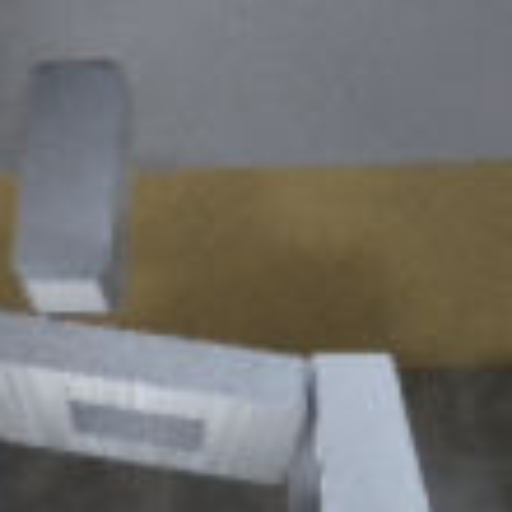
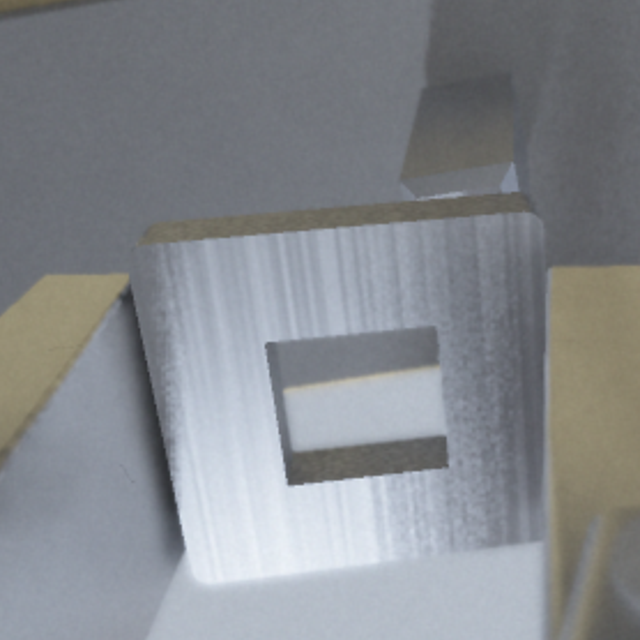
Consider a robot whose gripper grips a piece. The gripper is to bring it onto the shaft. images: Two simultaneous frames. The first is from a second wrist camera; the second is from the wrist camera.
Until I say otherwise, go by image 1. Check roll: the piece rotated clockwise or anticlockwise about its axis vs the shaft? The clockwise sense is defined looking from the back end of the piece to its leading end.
Clockwise
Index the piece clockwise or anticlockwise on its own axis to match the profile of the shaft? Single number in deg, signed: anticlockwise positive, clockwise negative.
+7.8
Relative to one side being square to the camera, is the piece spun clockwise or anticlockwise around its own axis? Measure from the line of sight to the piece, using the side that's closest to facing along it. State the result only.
Anticlockwise
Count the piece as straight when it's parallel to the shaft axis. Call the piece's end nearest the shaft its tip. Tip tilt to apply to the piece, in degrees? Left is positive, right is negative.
+6.5°
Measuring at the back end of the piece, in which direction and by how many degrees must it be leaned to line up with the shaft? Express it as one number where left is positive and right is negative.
-6.5°
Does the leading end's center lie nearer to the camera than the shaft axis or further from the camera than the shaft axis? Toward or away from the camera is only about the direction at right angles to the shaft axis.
Nearer
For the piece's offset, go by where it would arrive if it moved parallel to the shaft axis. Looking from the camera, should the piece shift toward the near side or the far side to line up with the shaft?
Far side
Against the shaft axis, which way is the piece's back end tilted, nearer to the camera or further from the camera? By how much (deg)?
Further, 6.4°
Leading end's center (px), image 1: (144, 377)
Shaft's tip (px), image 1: (68, 297)
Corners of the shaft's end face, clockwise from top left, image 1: (25, 282), (97, 280), (108, 312), (40, 313)
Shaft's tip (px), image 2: (467, 229)
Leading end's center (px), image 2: (362, 376)
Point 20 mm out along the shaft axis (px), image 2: (453, 385)
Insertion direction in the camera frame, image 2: [-0.02, -0.45, 0.89]
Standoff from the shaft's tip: 10 mm
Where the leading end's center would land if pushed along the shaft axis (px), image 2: (379, 301)
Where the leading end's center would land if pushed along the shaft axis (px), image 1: (149, 270)
